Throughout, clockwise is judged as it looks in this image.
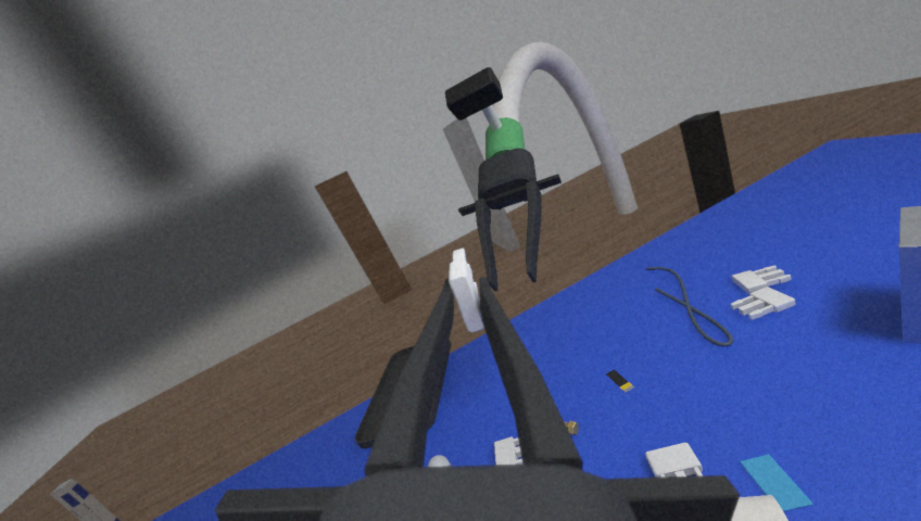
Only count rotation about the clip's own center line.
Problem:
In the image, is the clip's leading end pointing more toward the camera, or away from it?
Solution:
away

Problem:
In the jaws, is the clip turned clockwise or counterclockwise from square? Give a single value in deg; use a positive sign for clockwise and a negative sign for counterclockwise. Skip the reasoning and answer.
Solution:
-16.1
